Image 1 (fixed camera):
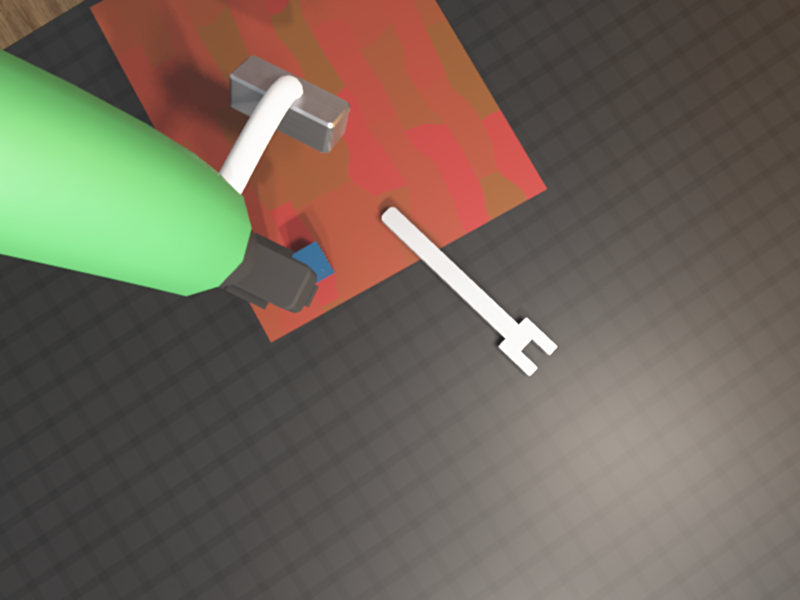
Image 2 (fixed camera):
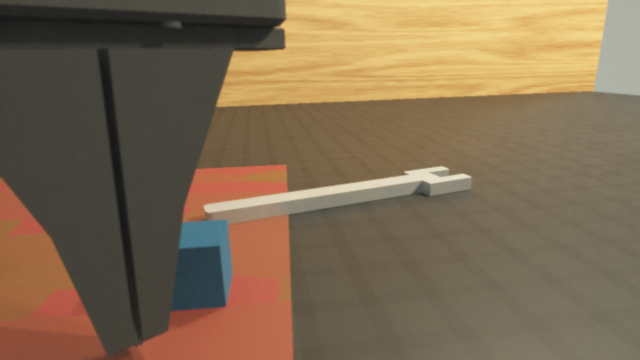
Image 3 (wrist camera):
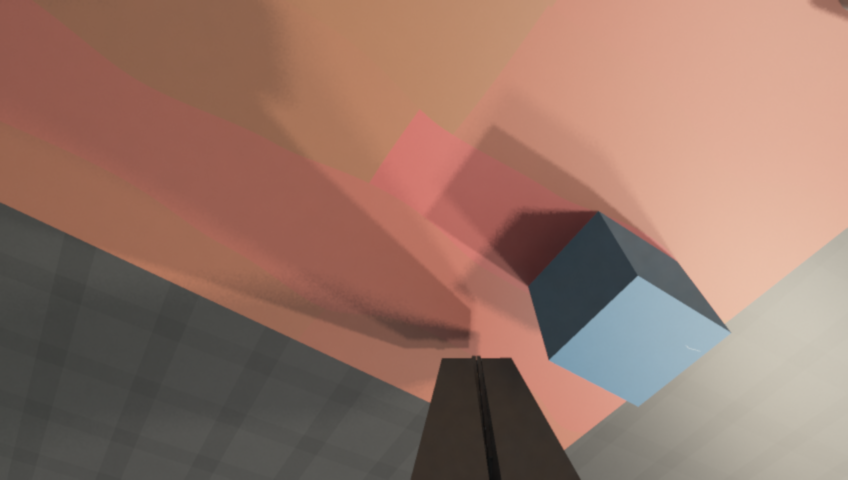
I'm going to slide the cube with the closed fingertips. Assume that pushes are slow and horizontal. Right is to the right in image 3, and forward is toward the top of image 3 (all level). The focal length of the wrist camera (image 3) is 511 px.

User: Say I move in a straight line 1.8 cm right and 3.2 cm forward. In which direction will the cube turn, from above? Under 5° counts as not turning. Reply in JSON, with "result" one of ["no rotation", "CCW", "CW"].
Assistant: {"result": "CW"}

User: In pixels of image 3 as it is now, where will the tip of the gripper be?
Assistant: (572, 257)

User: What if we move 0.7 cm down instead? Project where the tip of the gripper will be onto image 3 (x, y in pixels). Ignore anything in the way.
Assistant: (472, 351)

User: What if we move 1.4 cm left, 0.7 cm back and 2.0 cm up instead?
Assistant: (415, 472)
